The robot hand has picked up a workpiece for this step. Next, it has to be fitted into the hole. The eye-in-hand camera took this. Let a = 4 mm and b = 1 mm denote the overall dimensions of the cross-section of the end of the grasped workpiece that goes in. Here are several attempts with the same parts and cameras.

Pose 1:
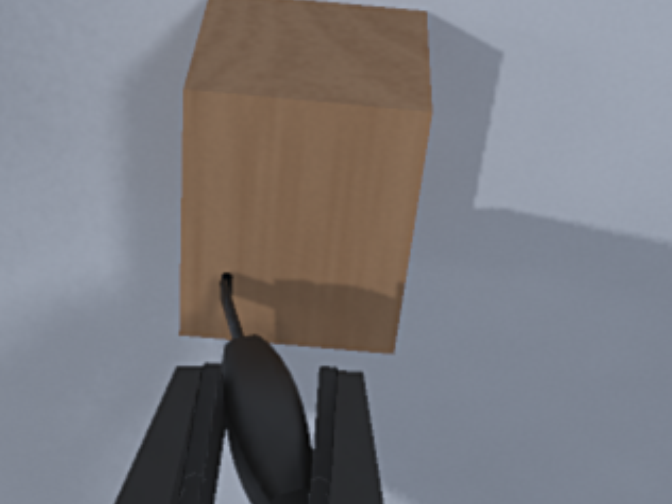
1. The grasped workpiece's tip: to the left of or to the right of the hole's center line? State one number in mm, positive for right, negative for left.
-0.3
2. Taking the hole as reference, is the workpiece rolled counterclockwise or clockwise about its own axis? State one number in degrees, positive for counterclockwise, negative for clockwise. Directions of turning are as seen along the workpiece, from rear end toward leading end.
5
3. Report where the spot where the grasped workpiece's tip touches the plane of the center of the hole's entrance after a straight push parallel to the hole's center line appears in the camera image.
[225, 279]

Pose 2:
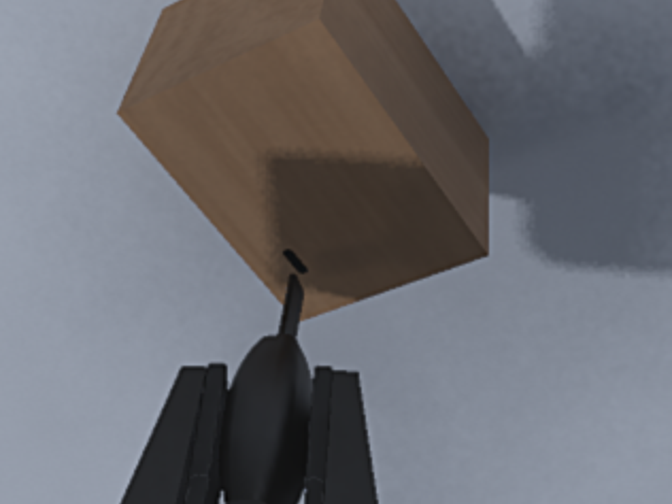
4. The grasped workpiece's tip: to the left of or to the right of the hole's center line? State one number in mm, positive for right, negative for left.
0.7
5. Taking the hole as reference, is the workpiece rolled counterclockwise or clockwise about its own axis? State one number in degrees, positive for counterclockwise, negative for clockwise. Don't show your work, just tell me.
-15
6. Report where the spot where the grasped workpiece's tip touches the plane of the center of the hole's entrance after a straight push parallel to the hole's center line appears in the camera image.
[299, 268]

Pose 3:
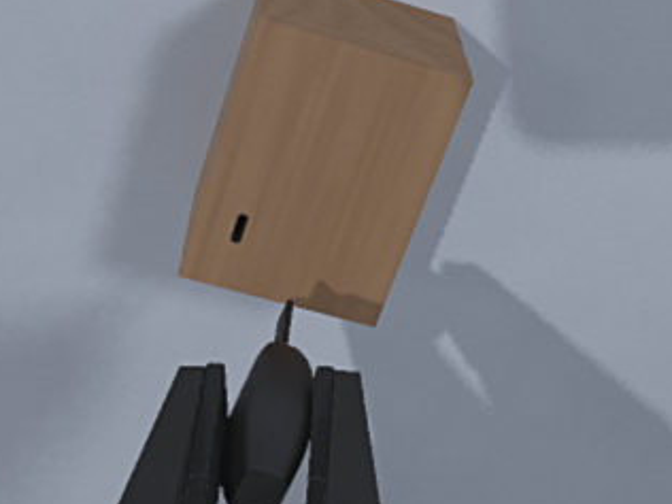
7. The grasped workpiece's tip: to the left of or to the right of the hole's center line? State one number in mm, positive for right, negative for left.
6.7
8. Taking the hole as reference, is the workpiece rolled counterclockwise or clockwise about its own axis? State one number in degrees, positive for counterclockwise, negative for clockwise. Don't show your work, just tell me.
-5
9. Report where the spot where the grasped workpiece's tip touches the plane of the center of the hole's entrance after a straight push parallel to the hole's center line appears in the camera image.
[287, 265]

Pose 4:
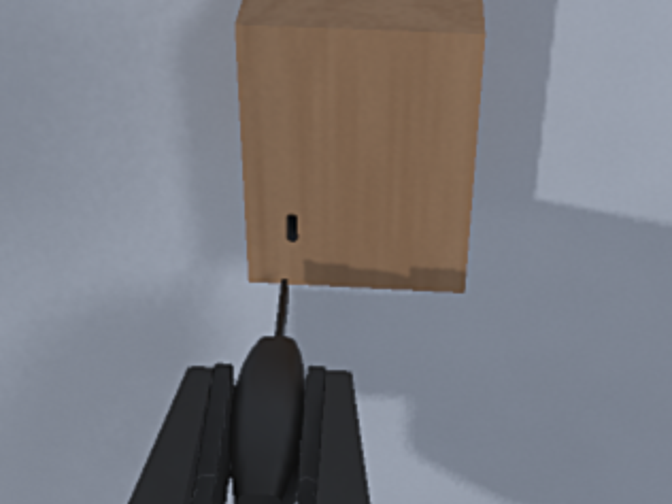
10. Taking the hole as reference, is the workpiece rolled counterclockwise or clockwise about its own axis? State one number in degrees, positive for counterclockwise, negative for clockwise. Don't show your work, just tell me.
0
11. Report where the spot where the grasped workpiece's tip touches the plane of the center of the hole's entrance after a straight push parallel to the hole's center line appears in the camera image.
[289, 262]

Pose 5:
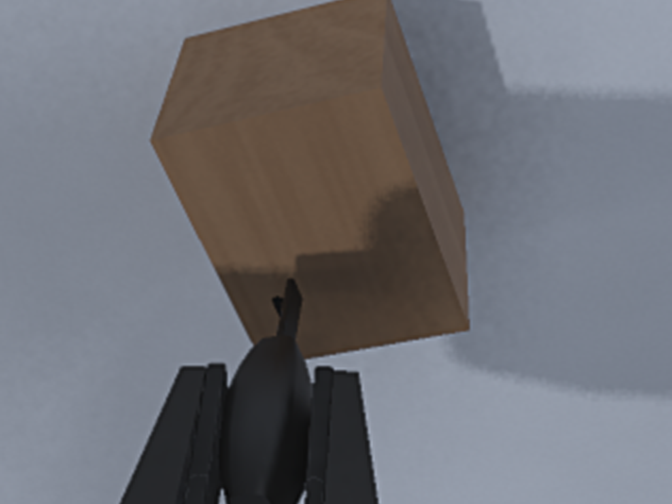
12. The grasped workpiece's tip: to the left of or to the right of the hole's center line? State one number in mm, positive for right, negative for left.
1.3
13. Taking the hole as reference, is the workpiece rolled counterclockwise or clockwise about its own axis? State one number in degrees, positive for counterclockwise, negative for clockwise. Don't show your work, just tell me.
0
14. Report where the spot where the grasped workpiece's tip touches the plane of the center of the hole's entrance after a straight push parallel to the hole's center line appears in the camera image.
[295, 282]

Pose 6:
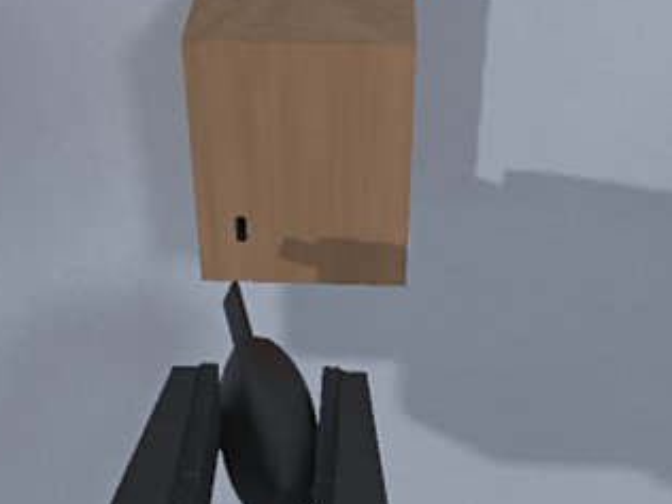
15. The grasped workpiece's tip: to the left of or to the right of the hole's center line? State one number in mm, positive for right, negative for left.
0.0
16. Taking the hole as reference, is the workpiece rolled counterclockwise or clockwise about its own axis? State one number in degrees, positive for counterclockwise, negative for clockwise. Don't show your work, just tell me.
-23
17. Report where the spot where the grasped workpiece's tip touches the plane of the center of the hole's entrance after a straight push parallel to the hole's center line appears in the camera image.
[241, 229]

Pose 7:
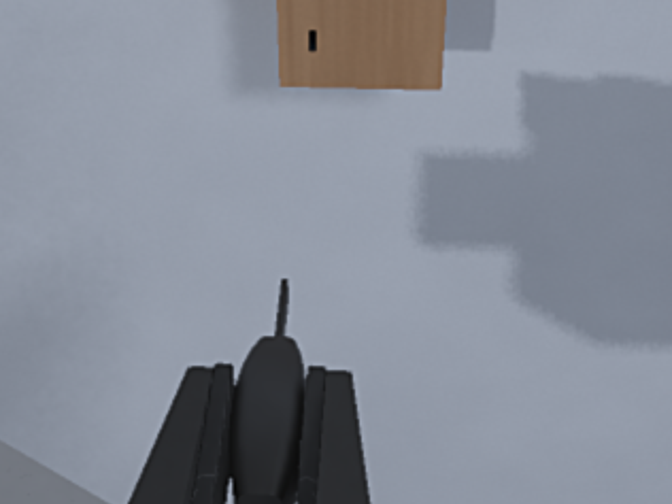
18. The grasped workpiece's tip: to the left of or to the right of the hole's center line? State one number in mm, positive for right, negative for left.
0.0
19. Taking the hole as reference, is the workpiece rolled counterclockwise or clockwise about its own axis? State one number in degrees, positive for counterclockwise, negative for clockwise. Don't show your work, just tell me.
0
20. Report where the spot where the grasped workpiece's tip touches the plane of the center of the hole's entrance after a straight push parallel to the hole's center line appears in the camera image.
[312, 41]

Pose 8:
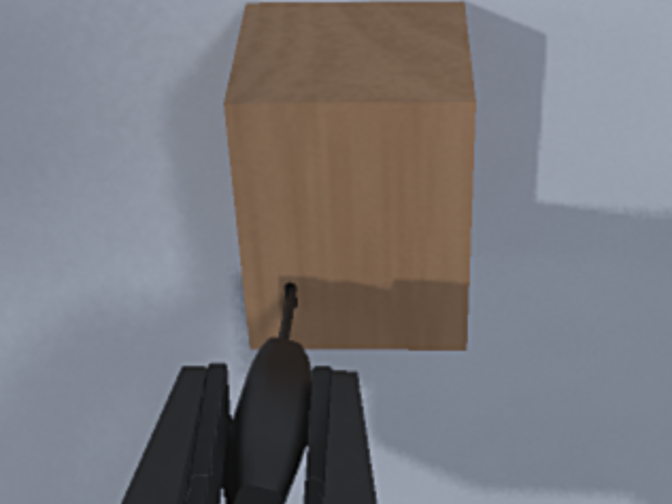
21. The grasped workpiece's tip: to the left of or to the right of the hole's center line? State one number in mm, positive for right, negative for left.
0.0
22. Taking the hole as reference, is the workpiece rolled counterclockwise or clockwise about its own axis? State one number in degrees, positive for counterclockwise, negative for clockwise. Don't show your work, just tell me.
-18
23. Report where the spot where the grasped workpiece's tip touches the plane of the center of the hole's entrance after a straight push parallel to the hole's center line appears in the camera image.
[290, 295]
